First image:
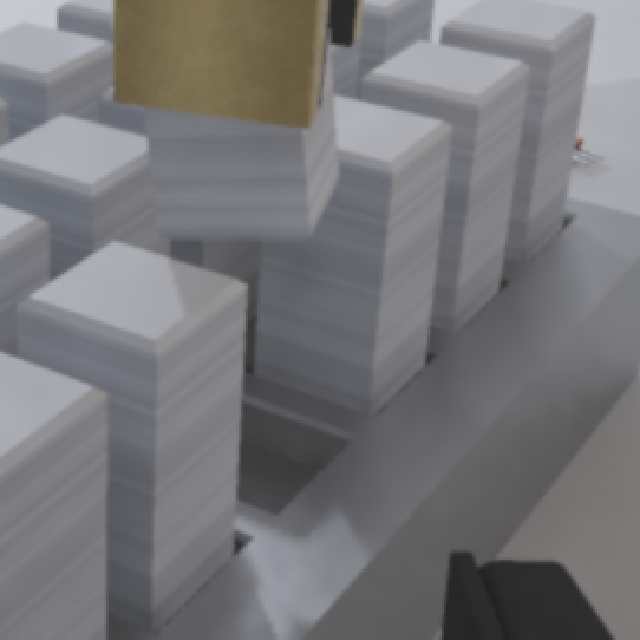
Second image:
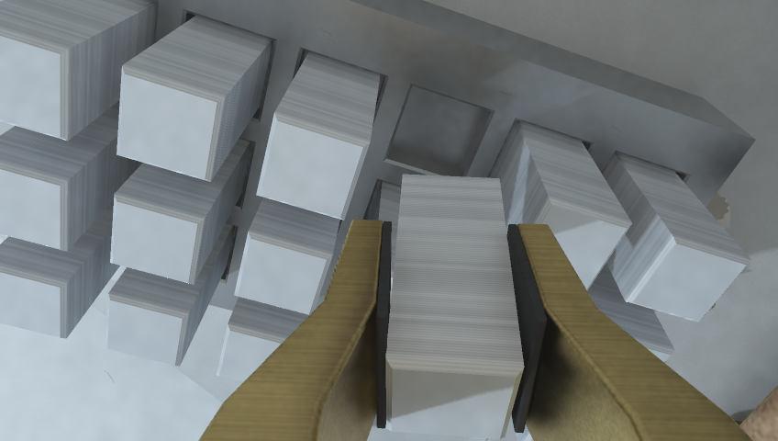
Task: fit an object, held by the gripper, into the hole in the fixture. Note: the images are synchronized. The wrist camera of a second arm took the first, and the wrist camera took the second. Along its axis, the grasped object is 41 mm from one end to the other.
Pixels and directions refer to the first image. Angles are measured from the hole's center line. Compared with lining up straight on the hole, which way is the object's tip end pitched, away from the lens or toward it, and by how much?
Toward the lens, 4°
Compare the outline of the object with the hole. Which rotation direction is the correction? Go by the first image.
Clockwise
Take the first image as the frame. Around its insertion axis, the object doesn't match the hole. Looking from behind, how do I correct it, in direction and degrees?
Clockwise by 17°
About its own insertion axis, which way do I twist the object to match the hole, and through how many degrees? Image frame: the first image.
Clockwise, through 17 degrees.
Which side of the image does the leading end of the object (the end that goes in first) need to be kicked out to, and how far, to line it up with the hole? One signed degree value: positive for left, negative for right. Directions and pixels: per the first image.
8°
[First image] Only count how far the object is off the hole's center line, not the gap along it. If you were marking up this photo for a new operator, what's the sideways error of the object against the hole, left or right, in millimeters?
Left, 0.7 mm
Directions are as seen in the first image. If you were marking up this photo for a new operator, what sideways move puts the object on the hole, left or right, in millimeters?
Right, 0.7 mm
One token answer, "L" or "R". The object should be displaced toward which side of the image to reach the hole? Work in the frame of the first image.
R
